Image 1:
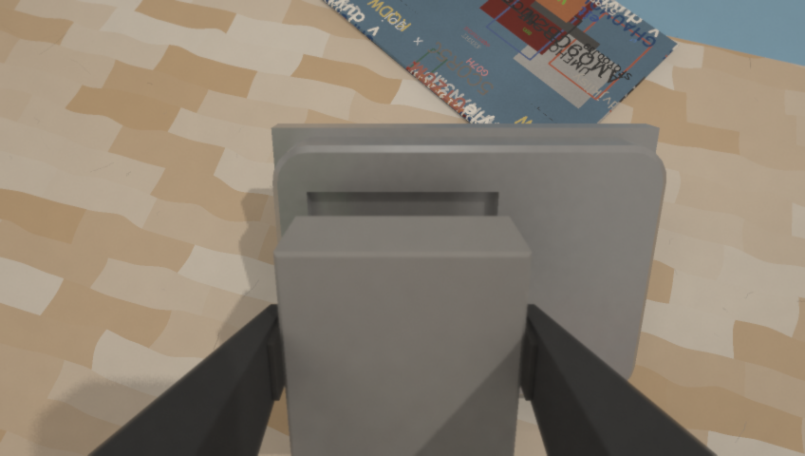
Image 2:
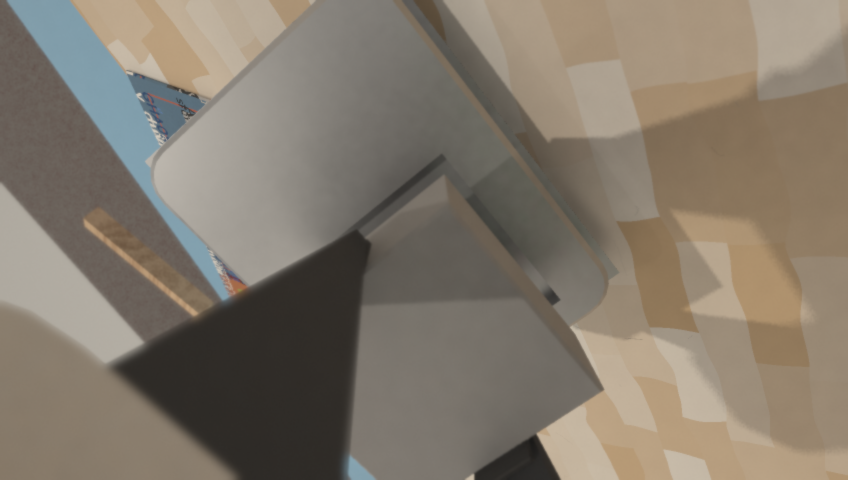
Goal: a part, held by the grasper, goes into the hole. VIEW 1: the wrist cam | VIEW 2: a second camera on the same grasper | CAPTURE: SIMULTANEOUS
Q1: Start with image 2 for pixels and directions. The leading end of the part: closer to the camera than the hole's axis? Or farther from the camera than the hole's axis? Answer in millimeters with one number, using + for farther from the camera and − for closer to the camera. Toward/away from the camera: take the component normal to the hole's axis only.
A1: 0.1

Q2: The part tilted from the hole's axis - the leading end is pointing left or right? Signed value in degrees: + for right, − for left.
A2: 0

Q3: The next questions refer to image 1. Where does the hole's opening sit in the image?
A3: (402, 279)

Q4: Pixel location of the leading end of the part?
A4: (402, 309)

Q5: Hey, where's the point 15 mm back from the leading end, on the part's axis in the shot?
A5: (402, 345)

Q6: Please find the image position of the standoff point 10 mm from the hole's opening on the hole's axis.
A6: (402, 297)

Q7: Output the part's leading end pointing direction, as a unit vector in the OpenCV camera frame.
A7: [0.00, -0.33, 0.94]

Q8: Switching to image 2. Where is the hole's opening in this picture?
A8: (427, 287)

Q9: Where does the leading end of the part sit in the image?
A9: (427, 319)

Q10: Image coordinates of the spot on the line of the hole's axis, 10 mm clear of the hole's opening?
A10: (427, 305)

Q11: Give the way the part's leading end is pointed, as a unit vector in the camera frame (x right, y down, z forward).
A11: [0.00, -0.33, 0.94]

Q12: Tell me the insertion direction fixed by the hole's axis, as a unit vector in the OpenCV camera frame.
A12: [0.00, -0.33, 0.94]

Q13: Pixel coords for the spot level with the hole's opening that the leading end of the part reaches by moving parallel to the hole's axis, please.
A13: (427, 288)

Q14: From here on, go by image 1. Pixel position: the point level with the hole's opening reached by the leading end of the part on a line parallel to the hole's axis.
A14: (402, 279)
